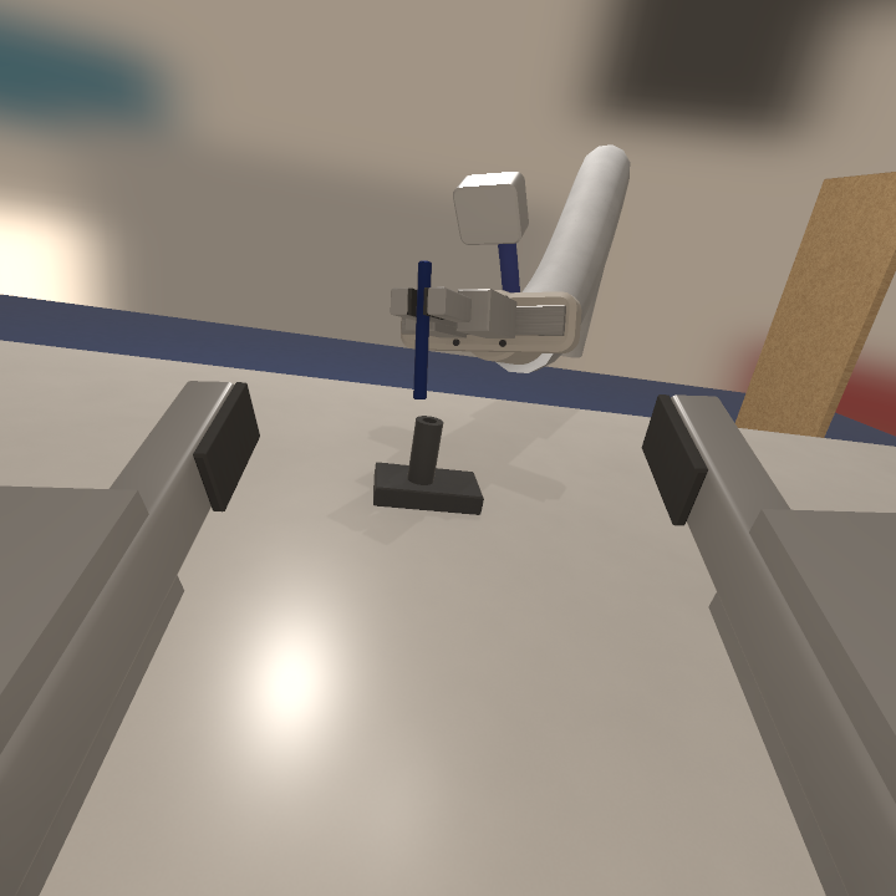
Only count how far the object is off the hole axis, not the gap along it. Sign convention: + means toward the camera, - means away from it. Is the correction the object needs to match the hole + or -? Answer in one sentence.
The correction is +.

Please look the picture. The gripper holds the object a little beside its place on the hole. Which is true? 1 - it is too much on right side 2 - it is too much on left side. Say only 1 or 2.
2

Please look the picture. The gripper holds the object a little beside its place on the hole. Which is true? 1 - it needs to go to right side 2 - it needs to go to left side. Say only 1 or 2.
1

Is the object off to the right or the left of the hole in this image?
The left

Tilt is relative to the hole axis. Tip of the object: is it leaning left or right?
Right.

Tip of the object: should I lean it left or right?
Left.

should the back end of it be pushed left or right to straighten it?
right

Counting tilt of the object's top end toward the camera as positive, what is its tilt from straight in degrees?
-14°
